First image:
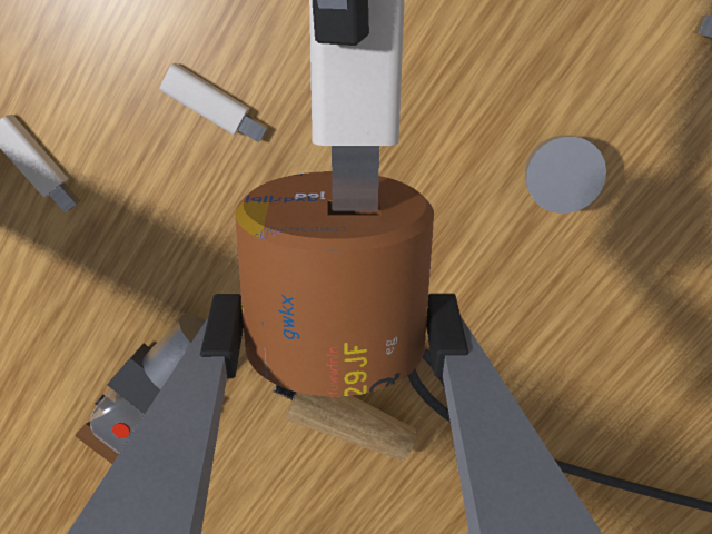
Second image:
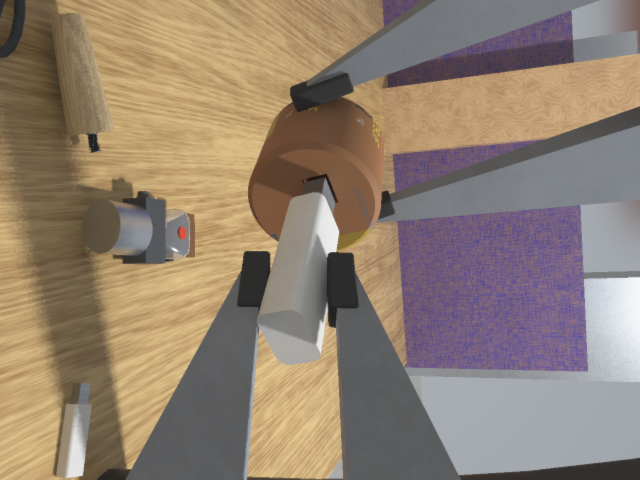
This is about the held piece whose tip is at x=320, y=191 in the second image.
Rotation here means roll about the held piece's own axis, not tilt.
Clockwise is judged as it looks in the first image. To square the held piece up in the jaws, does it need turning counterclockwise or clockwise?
clockwise
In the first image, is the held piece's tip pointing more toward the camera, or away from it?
away
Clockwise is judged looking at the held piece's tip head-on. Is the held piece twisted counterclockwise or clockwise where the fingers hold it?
clockwise
